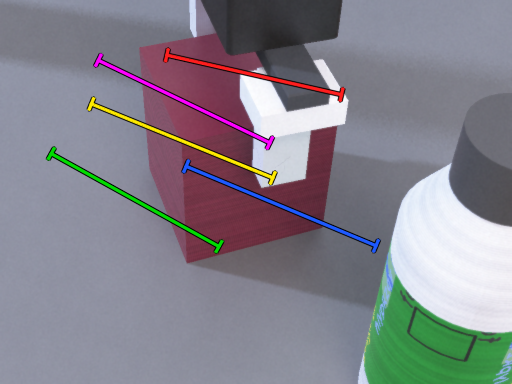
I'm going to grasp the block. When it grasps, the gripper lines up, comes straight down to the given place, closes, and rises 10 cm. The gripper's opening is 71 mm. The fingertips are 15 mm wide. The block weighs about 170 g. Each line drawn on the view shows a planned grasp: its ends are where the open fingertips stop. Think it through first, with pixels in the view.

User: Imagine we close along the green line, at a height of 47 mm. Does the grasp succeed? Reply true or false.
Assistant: Open fingertips: (51, 153) and (218, 246)
Way in: clear.
Between the pads: nothing. They close 10 mm to the side of it.
Answer: false
